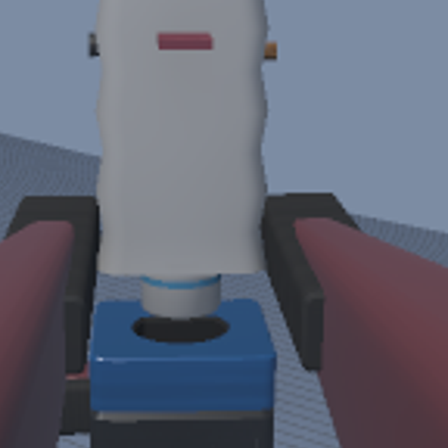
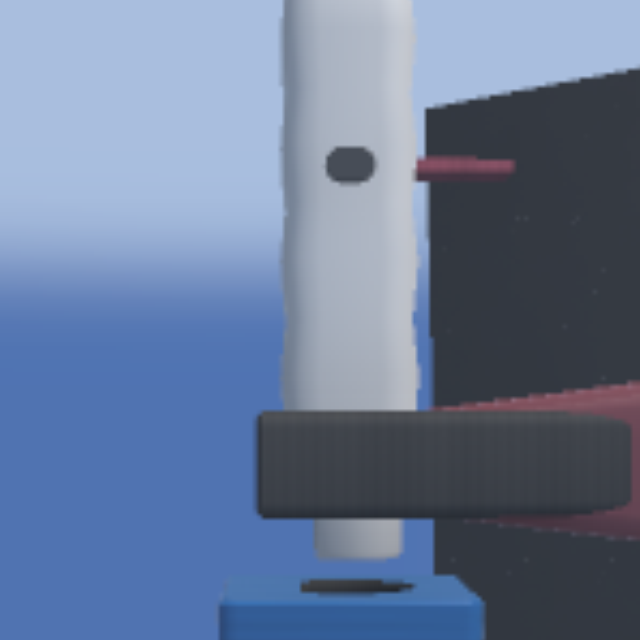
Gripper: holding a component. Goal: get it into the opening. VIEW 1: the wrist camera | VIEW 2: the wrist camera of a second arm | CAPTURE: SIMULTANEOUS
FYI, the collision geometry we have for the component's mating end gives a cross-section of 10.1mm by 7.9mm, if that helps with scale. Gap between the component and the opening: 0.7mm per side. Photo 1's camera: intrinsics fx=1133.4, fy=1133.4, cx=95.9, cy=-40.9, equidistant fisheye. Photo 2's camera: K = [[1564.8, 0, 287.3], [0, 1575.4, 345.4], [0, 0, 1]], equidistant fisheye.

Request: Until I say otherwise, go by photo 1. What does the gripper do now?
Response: It's lined up and straight, so guide it straight in.
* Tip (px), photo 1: (180, 306)
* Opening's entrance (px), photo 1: (180, 326)
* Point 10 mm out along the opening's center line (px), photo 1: (180, 252)
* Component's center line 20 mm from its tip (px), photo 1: (181, 153)
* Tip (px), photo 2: (346, 555)
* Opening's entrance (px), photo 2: (346, 586)
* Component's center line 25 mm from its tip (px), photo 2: (346, 278)
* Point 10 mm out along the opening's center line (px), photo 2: (346, 475)
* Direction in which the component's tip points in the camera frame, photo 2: [0.00, 1.00, -0.05]
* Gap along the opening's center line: 2.8 mm
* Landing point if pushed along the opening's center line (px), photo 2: (346, 586)
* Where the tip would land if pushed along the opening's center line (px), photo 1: (180, 326)
